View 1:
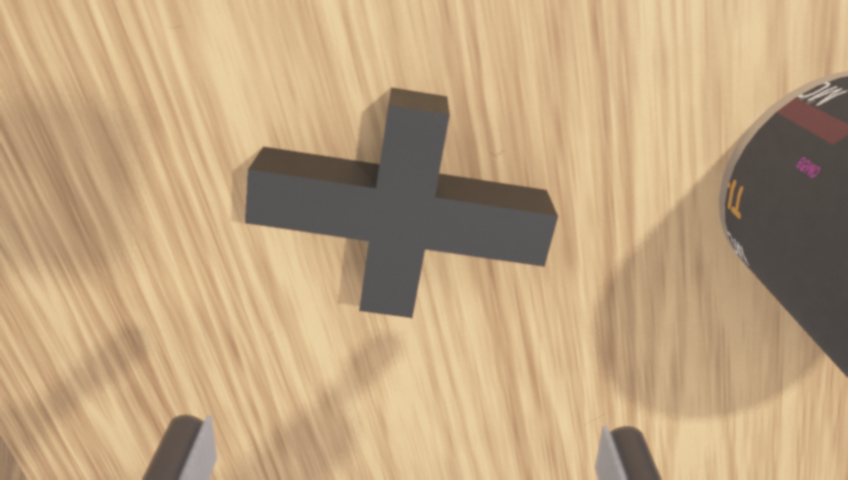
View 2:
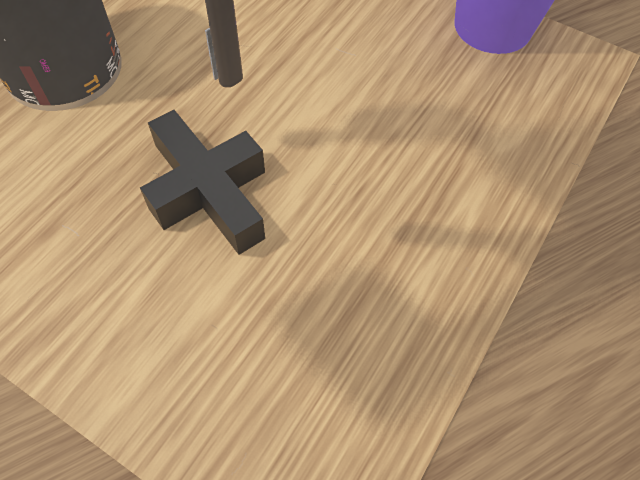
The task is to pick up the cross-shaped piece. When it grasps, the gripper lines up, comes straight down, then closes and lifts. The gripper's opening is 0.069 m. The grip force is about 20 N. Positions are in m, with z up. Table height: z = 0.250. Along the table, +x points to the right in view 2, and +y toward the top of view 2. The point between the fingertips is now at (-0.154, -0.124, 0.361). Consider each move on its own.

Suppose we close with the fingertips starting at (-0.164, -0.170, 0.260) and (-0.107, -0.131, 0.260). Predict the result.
It's held firmly, and lifts cleanly.

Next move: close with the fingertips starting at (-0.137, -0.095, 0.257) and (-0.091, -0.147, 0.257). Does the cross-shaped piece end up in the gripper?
No

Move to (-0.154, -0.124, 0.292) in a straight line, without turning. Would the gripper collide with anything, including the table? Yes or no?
No

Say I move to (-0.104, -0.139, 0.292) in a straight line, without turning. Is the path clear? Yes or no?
Yes

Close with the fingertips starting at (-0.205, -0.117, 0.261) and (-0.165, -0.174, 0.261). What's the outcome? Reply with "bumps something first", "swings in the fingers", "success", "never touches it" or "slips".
success

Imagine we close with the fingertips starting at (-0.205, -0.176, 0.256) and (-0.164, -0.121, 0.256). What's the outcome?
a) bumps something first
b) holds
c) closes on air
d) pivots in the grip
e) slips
a

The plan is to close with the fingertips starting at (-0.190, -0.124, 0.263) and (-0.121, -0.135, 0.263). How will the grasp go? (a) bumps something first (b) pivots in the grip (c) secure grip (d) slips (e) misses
c

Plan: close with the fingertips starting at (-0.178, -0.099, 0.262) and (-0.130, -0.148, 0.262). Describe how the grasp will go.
A finger hits the cross-shaped piece on the way in.

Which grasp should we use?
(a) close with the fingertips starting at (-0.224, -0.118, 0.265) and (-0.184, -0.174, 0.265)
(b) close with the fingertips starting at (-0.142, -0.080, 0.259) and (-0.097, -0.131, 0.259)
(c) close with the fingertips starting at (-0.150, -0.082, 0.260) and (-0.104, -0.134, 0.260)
(c)

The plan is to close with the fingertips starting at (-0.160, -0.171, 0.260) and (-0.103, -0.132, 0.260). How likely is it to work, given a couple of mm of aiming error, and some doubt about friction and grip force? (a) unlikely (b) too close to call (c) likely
c

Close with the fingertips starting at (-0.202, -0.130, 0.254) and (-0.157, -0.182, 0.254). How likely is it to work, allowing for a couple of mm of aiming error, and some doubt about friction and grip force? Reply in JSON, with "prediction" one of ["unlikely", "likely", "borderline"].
{"prediction": "borderline"}

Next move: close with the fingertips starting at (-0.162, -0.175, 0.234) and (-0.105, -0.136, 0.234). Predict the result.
A finger hits the table on the way in.
